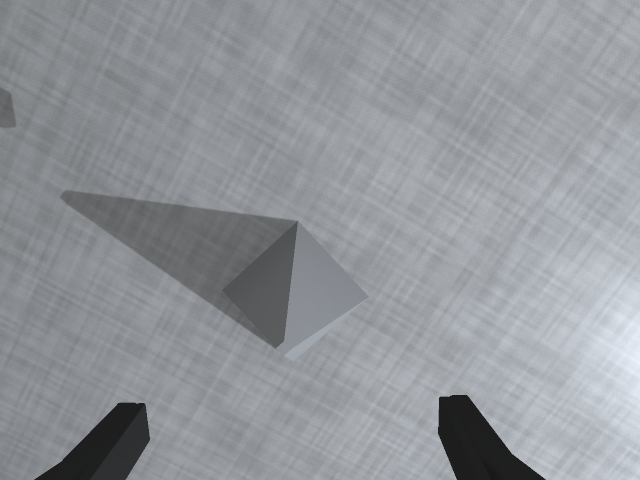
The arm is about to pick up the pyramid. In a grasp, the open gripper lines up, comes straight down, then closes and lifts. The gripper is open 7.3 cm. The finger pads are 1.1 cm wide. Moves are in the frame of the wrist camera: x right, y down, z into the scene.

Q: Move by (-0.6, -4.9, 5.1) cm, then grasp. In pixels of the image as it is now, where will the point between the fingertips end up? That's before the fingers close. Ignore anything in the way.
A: (285, 229)

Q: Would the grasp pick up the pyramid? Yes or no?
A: No
